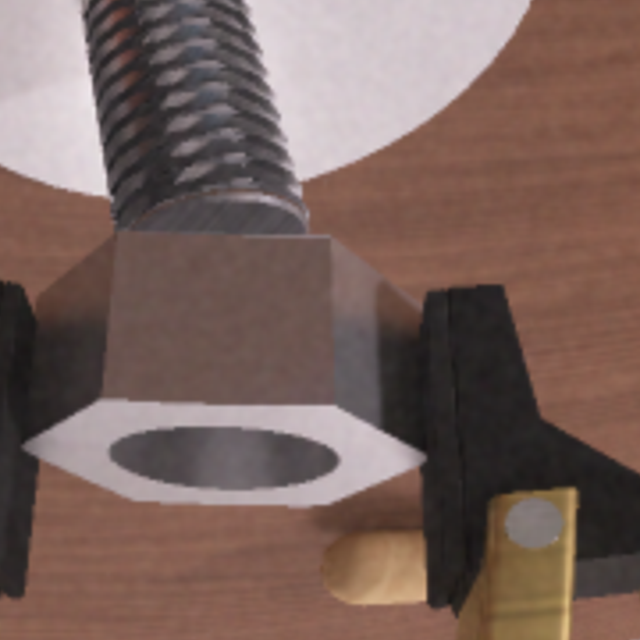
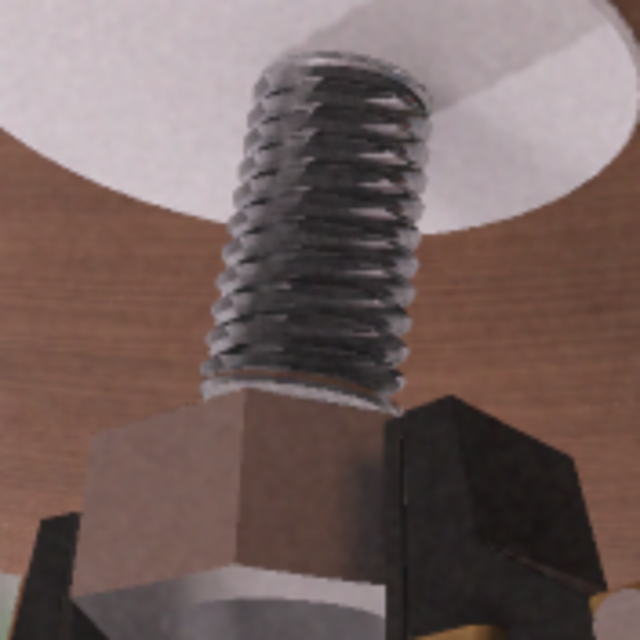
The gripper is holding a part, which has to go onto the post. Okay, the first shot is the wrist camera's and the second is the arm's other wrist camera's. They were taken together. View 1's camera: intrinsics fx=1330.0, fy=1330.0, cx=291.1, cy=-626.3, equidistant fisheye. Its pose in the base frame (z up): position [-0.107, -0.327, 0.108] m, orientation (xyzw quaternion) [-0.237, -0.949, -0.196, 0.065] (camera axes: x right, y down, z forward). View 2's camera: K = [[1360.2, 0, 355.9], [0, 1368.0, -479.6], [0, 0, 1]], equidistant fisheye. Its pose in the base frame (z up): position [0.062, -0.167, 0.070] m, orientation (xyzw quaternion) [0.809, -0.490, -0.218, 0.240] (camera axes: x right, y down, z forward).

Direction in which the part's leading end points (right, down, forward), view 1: [0.00, -0.43, 0.90]
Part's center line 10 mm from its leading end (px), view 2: (282, 565)
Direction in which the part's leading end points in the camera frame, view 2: [0.00, -0.43, 0.90]
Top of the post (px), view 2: (297, 410)
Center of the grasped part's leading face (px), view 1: (229, 303)
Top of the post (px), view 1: (216, 250)
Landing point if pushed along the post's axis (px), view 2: (295, 409)
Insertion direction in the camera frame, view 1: [-0.22, -0.34, 0.91]
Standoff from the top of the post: 6.5 mm
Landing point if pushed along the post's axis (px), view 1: (216, 251)
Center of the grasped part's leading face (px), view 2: (286, 471)
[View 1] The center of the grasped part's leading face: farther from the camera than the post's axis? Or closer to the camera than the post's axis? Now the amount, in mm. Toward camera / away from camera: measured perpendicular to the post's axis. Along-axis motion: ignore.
0.3 mm farther
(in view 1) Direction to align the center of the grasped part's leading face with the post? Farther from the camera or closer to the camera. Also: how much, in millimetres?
0.3 mm closer
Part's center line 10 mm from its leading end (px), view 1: (226, 394)
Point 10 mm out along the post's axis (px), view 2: (282, 506)
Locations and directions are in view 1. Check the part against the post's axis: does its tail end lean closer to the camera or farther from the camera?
Farther
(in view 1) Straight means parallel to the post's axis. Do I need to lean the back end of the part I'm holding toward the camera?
Yes.
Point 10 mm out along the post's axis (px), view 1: (235, 332)
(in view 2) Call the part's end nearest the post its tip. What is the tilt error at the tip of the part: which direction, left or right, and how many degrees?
Left, 6°
